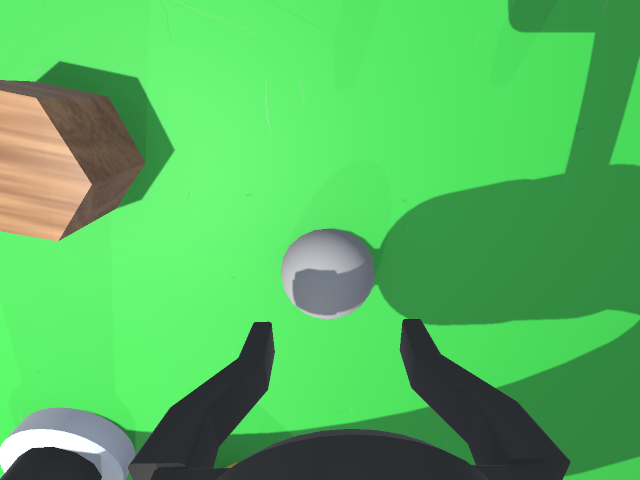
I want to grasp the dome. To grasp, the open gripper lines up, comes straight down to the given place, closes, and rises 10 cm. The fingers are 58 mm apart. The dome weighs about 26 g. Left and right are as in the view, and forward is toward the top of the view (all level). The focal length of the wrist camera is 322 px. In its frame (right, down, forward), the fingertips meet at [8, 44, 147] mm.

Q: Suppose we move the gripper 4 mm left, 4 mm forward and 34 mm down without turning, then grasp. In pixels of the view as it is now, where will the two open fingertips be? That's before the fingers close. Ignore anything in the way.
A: [274, 289] and [381, 287]

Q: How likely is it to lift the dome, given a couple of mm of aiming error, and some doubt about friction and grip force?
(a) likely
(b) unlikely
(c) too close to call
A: b

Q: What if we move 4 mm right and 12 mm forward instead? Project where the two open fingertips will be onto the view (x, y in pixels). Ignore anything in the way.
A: [281, 316] and [413, 313]
